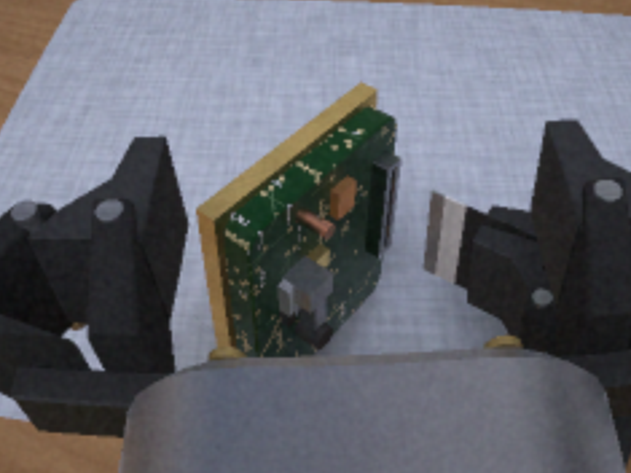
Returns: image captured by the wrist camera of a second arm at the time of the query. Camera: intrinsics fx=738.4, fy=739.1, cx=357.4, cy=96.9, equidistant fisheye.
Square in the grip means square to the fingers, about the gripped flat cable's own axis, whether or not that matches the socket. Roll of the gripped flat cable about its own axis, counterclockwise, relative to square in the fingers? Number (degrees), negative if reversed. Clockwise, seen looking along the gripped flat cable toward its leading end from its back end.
0
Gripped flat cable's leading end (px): [427, 231]
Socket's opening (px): [389, 211]
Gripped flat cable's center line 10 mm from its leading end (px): [460, 246]
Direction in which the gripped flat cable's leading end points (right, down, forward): [-0.82, -0.33, 0.46]
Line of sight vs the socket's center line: 70°
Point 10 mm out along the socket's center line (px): [420, 227]
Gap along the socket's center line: 13.1 mm
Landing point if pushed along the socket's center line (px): [387, 209]
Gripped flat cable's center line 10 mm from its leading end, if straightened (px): [459, 248]
